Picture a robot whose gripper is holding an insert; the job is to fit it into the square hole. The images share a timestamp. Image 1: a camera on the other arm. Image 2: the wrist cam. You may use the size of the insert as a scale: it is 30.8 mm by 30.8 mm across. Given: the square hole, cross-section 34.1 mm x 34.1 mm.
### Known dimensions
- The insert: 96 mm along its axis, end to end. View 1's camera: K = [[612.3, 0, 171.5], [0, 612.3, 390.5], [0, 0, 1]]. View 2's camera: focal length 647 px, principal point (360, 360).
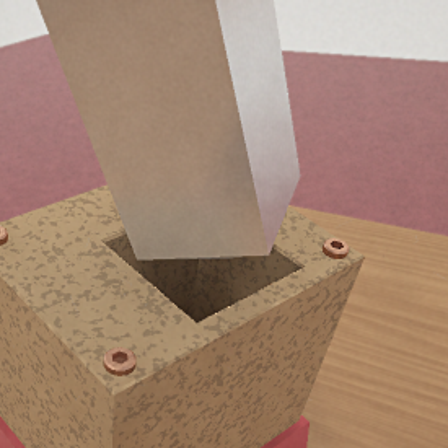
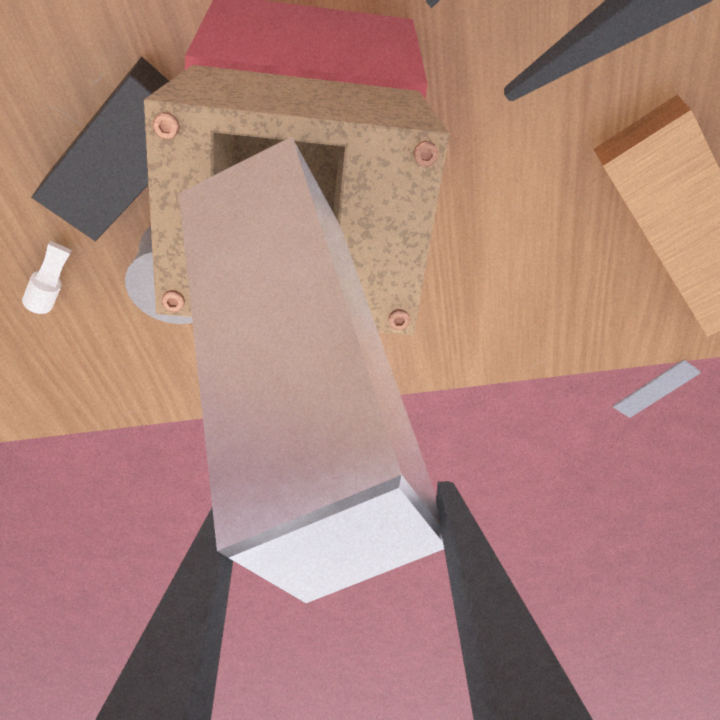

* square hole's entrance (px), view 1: (203, 253)
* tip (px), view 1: (221, 221)
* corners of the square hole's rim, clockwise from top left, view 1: (103, 240), (208, 198), (302, 265), (197, 320)
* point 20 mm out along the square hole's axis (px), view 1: (215, 177)
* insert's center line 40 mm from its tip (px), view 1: (172, 36)
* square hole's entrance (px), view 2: (276, 204)
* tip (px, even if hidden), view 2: (263, 208)
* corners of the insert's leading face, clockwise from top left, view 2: (185, 192), (288, 140), (333, 222), (242, 266)
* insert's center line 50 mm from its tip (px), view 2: (298, 350)
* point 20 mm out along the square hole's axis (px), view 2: (270, 229)
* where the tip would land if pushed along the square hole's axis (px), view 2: (266, 197)
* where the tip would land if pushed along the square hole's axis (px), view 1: (215, 252)
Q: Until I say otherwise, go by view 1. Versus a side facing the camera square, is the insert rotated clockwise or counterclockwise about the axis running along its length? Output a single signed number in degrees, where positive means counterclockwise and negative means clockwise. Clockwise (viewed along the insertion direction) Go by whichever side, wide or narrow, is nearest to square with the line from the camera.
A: -24.6
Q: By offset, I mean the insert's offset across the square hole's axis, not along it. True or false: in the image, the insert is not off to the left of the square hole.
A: True
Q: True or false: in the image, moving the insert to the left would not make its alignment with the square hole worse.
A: True
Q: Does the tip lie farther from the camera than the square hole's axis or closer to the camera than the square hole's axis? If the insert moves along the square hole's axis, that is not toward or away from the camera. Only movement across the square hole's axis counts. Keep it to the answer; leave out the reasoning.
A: farther
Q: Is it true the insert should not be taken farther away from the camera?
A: Yes
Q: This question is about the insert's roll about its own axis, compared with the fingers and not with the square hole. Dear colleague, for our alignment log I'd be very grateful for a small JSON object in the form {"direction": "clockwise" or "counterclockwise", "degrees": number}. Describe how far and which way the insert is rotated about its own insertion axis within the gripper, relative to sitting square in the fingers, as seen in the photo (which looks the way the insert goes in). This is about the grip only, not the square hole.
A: {"direction": "counterclockwise", "degrees": 22.2}
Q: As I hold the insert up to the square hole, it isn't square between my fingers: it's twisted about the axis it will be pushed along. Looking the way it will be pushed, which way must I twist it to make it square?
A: Clockwise
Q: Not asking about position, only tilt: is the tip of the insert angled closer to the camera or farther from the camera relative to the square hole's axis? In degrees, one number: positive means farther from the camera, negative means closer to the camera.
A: -1.1
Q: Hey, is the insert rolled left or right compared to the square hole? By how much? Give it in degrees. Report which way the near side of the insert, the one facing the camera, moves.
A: right, 30.3°
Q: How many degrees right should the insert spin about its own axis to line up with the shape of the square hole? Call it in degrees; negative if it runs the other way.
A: -30.3
